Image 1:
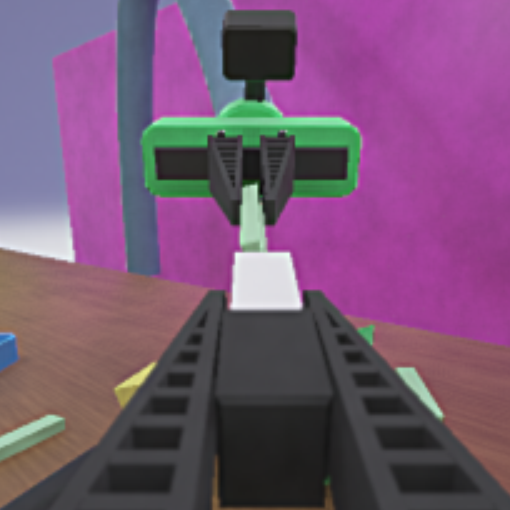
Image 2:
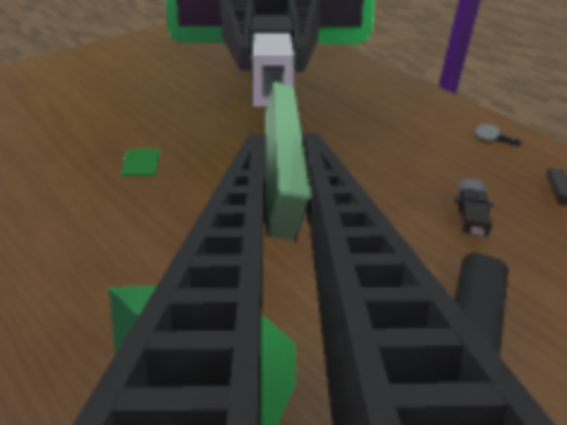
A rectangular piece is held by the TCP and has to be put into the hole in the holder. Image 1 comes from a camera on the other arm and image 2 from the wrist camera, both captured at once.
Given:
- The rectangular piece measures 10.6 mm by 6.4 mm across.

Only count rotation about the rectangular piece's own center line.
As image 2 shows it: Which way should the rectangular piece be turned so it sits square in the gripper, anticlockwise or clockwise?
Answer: Anticlockwise
